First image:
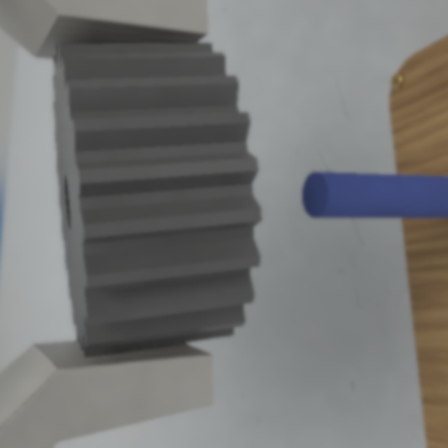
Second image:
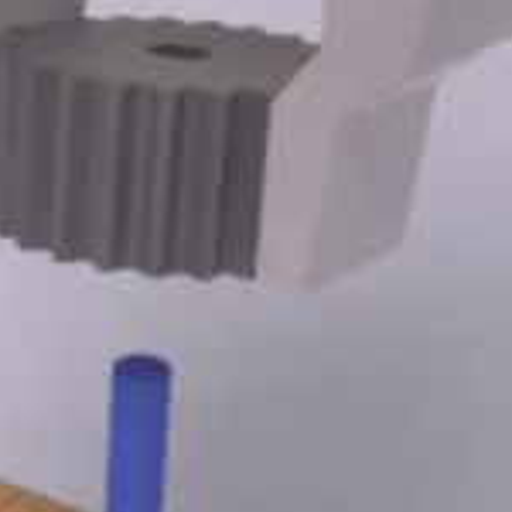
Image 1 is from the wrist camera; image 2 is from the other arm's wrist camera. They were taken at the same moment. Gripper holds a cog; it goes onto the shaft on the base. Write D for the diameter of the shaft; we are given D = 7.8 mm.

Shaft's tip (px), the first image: [314, 194]
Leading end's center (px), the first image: [206, 190]
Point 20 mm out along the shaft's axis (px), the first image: [205, 192]
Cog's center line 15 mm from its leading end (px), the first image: [112, 198]
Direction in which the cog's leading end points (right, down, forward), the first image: [0.96, -0.08, 0.28]
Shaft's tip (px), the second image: [142, 367]
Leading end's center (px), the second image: [165, 228]
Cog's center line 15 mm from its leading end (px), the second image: [175, 107]
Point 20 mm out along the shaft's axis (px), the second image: [150, 223]
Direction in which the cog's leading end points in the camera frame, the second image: [-0.07, 0.88, 0.47]
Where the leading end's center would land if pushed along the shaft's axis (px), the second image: [157, 363]
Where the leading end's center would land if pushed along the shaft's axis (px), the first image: [306, 192]

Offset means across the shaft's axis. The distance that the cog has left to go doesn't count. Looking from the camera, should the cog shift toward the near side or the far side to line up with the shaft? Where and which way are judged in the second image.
Near side

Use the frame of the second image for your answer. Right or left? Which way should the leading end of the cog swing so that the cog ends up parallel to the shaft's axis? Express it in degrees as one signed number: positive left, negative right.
-1

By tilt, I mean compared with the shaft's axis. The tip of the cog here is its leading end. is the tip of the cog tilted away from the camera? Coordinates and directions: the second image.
no

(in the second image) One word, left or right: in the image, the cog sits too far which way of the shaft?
right

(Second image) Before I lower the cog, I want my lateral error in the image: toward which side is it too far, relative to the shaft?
The right.
